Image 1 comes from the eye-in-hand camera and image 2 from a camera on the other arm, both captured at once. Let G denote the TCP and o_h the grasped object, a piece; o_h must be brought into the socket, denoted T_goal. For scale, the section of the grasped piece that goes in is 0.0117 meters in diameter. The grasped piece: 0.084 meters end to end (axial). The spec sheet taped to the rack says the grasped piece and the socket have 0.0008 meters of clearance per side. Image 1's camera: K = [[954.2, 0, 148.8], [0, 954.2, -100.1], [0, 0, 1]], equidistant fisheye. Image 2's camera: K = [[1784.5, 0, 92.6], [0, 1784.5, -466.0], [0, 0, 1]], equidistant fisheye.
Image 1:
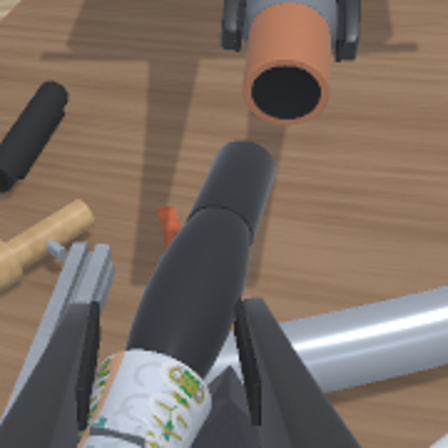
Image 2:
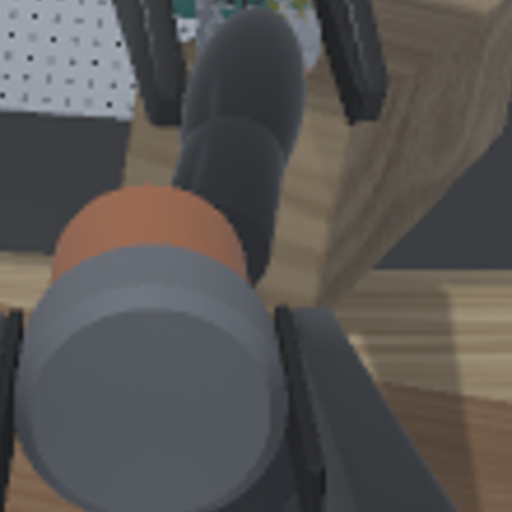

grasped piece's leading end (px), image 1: (245, 165)
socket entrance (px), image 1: (286, 93)
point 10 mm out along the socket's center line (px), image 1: (283, 126)
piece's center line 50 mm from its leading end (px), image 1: (171, 348)
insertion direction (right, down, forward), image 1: [0.16, -0.46, 0.87]
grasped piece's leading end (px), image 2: (212, 253)
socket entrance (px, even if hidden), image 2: (148, 273)
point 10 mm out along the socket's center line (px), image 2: (148, 237)
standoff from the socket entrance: 17.1 mm
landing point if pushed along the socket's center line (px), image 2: (219, 316)
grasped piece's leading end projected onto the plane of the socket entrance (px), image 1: (252, 107)

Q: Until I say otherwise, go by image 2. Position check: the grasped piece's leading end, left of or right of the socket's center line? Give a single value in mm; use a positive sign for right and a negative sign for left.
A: 6.1

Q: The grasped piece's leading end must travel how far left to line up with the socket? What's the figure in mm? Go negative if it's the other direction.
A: 6.1

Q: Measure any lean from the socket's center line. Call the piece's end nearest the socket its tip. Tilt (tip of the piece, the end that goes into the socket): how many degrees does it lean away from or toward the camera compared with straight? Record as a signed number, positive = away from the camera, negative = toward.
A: 8°

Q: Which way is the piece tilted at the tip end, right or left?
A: Left

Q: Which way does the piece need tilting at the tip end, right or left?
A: Right

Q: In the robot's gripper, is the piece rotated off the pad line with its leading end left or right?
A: left

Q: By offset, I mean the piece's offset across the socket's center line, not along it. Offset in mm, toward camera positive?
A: -4.8 mm

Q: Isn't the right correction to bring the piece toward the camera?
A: Yes

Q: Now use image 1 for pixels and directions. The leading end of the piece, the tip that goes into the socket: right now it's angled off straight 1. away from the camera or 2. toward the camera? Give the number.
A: 1
